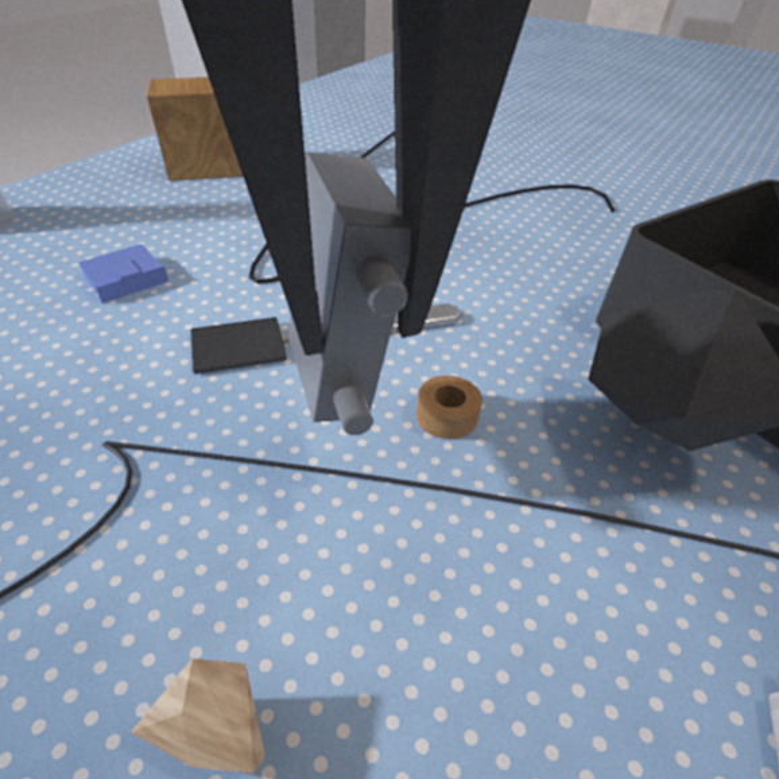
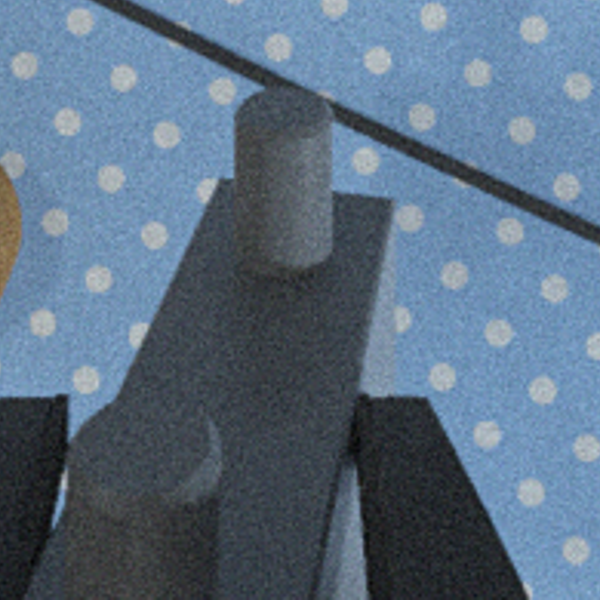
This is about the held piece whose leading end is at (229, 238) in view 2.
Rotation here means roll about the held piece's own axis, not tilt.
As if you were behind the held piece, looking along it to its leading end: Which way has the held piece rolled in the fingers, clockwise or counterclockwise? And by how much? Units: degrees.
Counterclockwise, 12°

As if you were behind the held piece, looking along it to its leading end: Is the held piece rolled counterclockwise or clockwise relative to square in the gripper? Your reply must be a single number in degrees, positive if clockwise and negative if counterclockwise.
-12

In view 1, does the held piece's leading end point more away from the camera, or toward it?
Toward

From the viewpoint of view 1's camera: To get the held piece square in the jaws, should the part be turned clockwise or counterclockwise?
Counterclockwise

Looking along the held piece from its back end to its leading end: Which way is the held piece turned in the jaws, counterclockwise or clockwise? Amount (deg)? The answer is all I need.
Counterclockwise, 12°
